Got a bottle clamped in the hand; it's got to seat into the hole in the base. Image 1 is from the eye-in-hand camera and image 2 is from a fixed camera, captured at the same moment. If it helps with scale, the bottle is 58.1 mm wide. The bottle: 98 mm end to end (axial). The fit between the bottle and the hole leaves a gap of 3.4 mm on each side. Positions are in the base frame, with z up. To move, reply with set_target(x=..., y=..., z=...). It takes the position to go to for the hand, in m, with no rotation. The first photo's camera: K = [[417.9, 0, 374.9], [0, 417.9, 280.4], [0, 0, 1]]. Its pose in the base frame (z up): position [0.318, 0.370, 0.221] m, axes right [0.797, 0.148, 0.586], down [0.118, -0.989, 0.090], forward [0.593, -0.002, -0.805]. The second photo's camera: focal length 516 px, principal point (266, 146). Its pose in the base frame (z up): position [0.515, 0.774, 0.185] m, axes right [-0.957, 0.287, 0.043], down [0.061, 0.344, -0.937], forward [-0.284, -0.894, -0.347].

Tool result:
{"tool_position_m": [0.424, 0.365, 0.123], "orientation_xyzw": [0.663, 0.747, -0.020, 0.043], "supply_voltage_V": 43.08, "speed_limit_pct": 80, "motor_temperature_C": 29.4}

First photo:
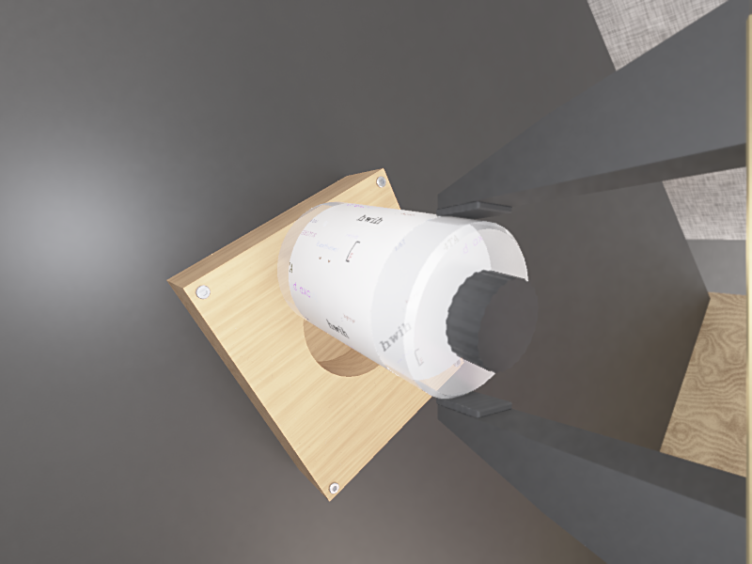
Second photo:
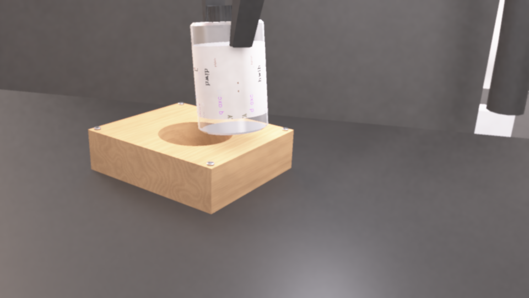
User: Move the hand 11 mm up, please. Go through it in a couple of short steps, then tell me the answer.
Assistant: Now at [0.424, 0.365, 0.123]
Move by [0.000, 0.000, 0.011]
x: 0.424 + 0.000 = 0.424
y: 0.365 + 0.000 = 0.365
z: 0.123 + 0.011 = 0.134
=> set_target(x=0.424, y=0.365, z=0.134)
